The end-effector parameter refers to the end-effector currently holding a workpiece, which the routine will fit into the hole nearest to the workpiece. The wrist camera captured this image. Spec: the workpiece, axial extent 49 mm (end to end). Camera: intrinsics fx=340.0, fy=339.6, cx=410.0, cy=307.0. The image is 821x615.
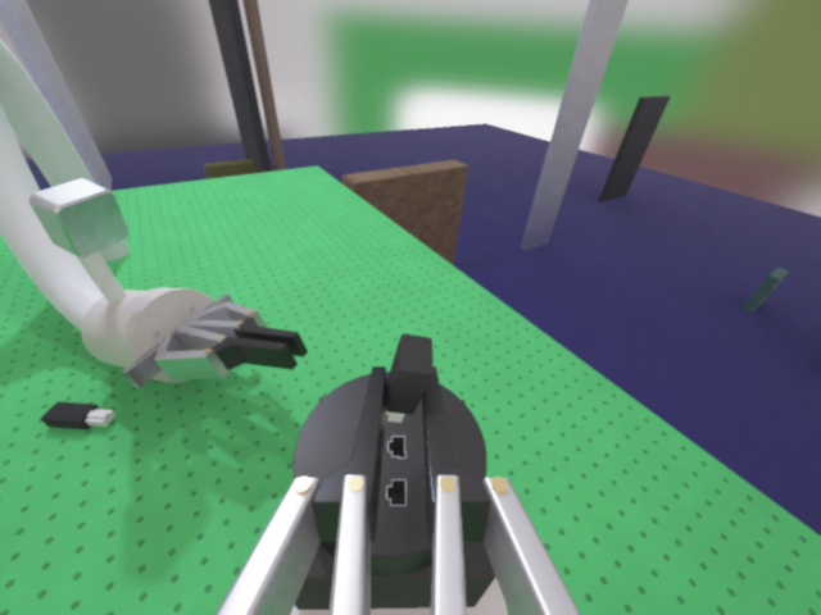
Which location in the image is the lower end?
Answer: (394, 410)
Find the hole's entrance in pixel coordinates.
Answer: (398, 446)
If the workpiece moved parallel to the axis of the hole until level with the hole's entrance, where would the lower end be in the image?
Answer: (393, 446)
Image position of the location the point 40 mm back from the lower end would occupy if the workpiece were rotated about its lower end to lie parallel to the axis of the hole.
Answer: (396, 353)
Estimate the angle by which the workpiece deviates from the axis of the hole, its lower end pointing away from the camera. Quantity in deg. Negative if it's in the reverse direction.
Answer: 8
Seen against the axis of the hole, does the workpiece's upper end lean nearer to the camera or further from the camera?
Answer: Nearer
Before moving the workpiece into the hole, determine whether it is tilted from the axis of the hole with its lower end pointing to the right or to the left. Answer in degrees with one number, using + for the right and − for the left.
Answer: -9
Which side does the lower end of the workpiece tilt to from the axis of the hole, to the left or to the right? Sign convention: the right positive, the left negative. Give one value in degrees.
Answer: -9
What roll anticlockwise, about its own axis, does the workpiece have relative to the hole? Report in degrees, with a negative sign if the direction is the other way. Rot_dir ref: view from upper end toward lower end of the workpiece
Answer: -1
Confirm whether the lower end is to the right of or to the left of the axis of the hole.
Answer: Left
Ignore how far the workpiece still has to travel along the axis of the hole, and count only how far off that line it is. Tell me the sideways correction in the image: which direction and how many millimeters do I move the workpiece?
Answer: Right, 3 mm
